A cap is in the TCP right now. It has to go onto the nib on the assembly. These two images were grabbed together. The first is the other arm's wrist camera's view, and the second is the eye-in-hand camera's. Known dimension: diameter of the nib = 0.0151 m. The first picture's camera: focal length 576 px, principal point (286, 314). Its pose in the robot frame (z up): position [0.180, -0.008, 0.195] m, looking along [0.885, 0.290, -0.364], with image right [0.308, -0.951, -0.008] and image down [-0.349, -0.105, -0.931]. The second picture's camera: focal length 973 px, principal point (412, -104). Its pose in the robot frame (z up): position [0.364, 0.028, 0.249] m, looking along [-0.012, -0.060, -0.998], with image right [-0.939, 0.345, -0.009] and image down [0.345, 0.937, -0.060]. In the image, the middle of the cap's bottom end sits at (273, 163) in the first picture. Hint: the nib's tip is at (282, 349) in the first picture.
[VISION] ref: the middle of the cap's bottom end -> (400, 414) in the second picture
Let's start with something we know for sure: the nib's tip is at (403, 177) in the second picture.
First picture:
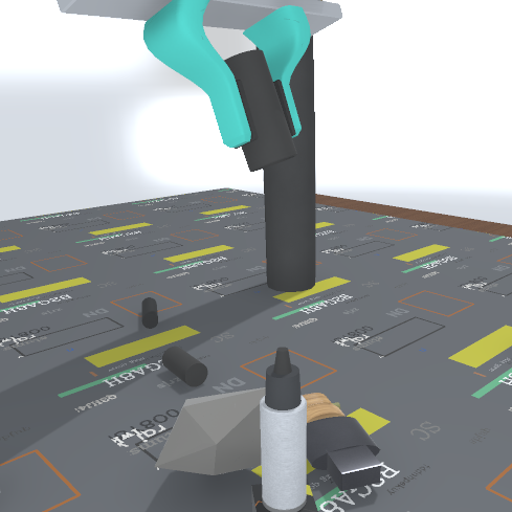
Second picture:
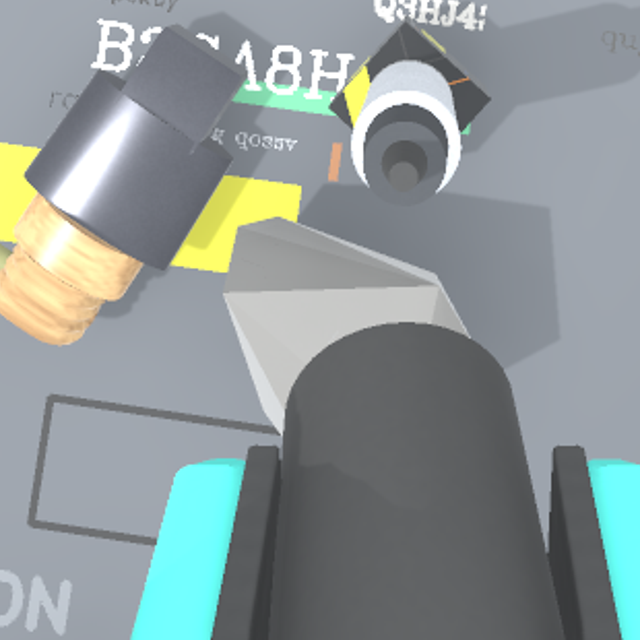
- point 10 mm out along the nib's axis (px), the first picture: (282, 326)
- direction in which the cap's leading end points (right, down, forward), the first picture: [0.33, 0.92, 0.19]
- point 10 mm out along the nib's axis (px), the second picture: (402, 192)
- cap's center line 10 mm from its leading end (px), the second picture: (408, 531)
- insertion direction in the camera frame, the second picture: [0.01, 0.06, 1.00]
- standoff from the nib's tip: 0.072 m
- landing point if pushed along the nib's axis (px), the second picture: (410, 191)
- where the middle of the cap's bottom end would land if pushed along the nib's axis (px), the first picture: (276, 348)
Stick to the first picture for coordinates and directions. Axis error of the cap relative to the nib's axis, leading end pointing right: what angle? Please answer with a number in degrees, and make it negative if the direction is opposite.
19
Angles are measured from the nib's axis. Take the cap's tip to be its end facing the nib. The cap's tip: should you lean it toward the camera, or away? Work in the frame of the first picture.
away
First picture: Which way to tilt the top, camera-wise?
Toward the camera.
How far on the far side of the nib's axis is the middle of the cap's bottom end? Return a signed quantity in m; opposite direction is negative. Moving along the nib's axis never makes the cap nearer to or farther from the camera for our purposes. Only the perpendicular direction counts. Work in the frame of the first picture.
0.000
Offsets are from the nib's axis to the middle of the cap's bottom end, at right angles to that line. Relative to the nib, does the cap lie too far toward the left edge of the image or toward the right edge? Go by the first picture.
It lies too far toward the left edge.
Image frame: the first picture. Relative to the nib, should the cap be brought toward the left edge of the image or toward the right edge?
It should be brought toward the right edge.
